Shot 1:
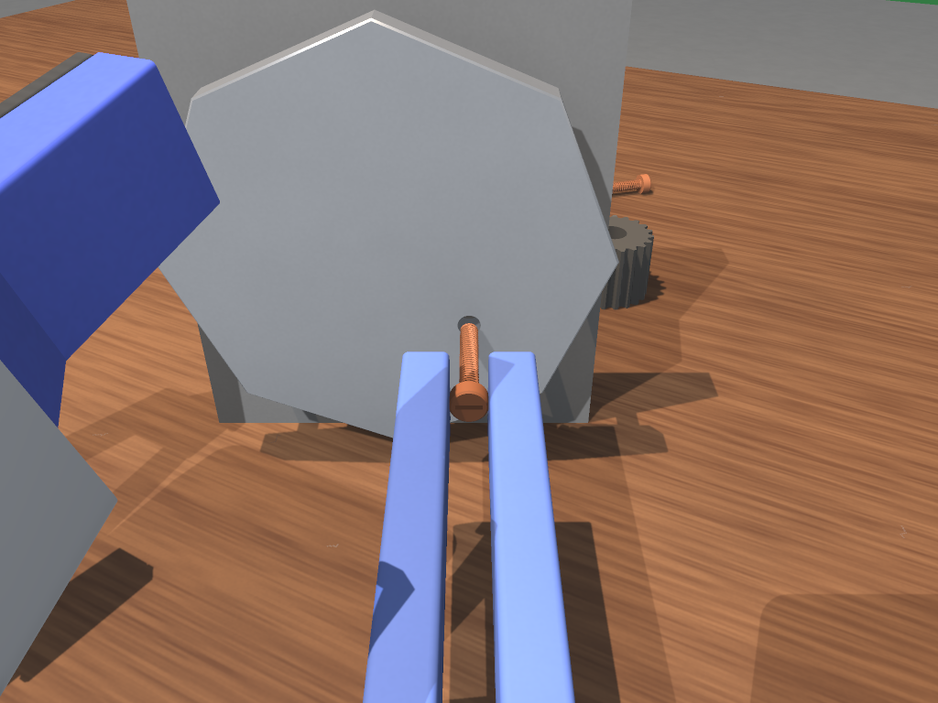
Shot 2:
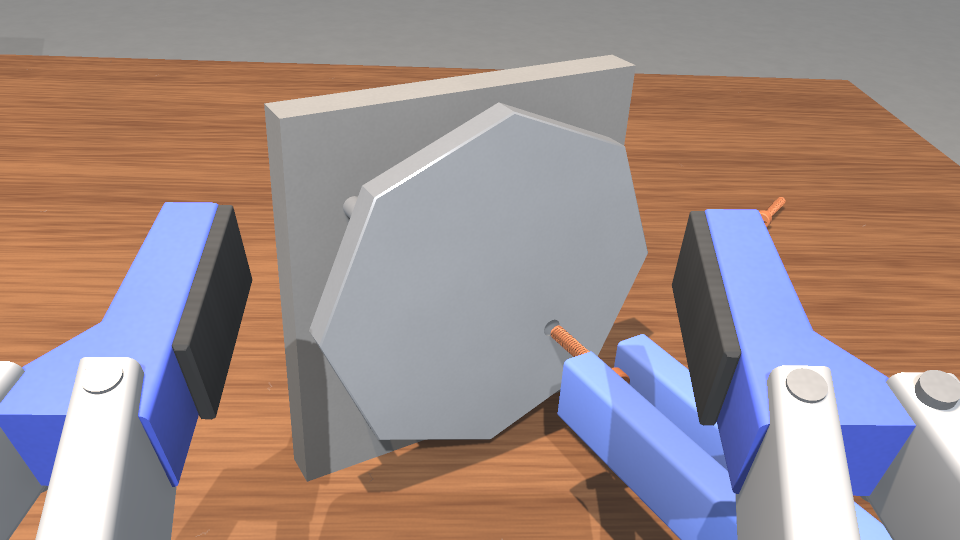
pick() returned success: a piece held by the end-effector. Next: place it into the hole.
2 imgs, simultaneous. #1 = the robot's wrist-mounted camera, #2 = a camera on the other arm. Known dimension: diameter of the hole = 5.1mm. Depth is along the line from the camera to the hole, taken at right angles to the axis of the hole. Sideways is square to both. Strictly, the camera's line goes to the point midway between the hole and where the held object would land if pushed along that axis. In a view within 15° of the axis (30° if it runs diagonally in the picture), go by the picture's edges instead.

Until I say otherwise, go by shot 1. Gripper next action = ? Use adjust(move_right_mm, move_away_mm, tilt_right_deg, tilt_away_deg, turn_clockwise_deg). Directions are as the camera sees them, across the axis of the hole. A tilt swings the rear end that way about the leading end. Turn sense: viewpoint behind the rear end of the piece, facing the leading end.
adjust(0.0, 0.0, 0, 0, 0)
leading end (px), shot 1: x=469, y=330
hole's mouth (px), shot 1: x=469, y=325
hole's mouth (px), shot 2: x=551, y=327
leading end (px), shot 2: x=556, y=331
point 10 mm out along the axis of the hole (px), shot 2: x=573, y=347
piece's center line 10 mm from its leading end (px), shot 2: x=578, y=351
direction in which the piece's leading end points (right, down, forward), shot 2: [-0.51, -0.46, 0.72]
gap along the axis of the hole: 2.0 mm
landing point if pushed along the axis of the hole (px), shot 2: x=551, y=327
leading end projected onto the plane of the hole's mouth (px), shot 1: x=469, y=325

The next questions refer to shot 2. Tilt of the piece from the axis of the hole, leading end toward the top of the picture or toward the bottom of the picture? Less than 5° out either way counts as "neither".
neither
